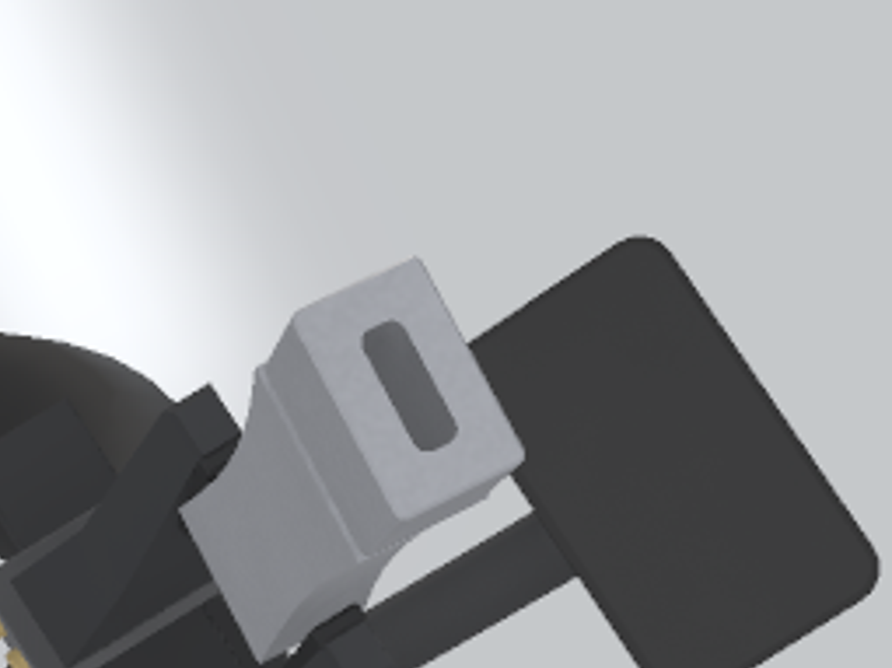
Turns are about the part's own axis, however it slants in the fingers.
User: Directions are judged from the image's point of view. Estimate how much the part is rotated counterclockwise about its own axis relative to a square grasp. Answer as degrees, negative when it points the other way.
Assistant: -5
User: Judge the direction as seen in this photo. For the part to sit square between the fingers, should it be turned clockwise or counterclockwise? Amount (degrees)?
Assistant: 5° counterclockwise
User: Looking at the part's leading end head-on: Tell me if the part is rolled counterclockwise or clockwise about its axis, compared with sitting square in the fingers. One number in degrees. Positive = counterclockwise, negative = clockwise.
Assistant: -5
